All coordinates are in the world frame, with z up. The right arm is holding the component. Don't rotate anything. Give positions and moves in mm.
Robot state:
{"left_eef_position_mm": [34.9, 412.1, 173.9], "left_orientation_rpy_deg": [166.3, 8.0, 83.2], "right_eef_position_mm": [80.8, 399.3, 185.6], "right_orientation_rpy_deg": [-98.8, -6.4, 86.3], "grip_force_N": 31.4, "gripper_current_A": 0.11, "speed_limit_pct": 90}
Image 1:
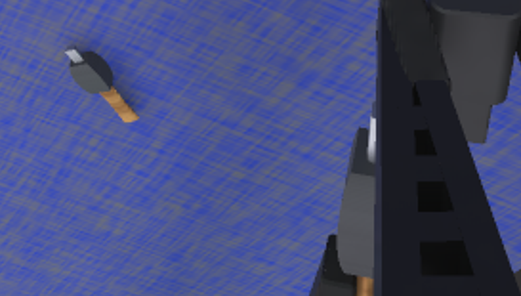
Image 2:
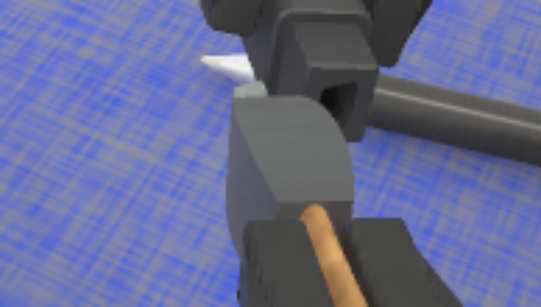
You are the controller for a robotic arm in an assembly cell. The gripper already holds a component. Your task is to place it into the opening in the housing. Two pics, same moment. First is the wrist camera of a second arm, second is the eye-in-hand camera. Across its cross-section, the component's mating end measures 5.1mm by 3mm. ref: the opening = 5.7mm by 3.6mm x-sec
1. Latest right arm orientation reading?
[-98.8, -6.4, 86.3]
